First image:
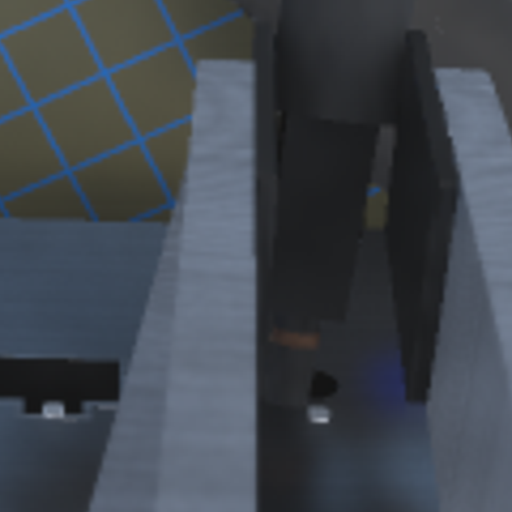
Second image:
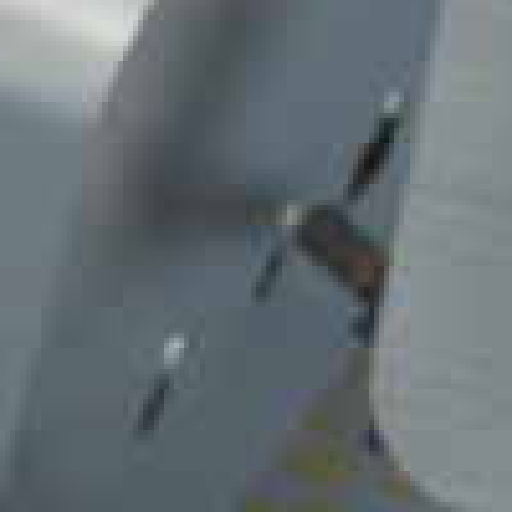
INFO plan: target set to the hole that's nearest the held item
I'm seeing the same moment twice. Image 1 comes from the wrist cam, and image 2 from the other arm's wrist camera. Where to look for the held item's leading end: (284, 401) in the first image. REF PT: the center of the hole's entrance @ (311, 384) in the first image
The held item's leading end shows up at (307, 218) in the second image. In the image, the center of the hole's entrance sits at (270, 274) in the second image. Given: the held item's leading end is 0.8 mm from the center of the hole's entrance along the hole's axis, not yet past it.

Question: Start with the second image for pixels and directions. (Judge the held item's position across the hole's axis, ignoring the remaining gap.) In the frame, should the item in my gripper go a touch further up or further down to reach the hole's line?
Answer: down
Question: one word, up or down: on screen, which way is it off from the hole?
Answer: up
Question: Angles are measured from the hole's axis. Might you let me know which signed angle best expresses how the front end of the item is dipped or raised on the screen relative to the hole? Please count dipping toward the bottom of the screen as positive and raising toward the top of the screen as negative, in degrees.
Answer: -19.1°
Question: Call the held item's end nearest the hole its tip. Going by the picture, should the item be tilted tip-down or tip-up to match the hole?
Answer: tip-down
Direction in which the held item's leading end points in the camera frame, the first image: [-0.15, 0.99, 0.04]
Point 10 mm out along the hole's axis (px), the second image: (386, 321)
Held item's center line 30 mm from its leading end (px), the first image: (336, 76)
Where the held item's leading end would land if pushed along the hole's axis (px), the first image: (284, 408)
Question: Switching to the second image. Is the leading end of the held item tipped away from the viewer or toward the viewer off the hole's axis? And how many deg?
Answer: Toward, 3.7°
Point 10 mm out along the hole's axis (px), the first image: (321, 292)
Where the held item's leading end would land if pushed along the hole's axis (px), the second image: (298, 215)
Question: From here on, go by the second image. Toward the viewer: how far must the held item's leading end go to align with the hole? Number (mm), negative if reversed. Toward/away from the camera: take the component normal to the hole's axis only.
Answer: 0.6
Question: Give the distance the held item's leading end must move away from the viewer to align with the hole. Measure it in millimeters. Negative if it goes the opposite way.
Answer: -0.6
